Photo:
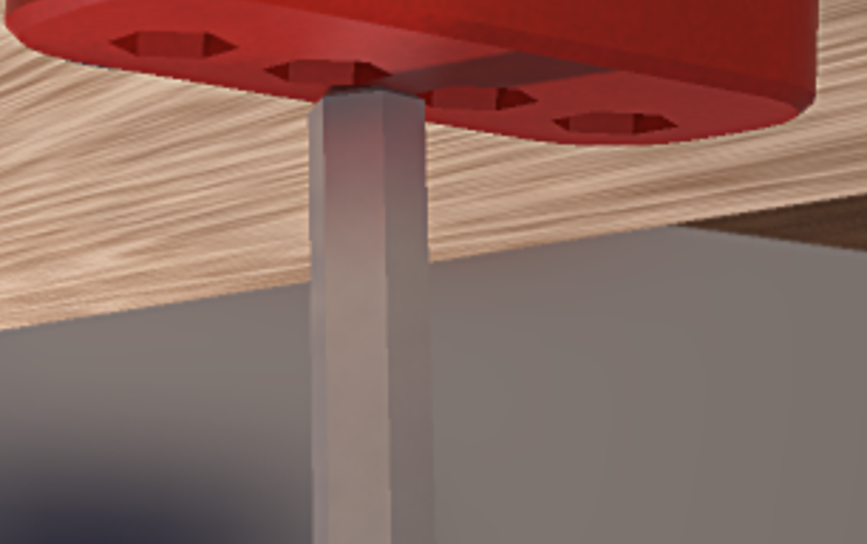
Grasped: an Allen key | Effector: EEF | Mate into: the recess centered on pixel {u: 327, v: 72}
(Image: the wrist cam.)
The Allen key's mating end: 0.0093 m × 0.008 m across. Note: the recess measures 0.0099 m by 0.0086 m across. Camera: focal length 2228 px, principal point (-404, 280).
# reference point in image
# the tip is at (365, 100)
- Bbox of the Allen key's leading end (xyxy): [317, 86, 414, 114]
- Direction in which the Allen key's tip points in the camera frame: [0.06, -0.98, 0.21]
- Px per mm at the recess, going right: 13.4
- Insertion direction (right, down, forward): [0.09, -0.99, 0.11]
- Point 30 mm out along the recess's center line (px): (306, 455)
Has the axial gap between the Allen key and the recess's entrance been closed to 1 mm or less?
Yes
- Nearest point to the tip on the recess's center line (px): (326, 79)
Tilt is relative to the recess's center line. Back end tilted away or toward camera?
toward
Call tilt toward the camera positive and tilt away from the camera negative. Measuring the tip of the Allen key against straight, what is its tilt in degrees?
-5°
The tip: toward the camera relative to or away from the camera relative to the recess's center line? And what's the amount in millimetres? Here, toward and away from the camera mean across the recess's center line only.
Away, 7.7 mm
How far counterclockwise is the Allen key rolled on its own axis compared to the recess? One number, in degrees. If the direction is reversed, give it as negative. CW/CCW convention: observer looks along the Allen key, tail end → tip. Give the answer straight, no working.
22
